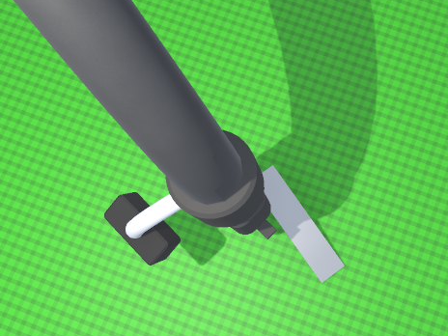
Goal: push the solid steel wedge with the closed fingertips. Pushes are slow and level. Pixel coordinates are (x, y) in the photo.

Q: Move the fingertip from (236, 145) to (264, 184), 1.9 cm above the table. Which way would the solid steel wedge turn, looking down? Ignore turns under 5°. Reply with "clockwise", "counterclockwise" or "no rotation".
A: no rotation
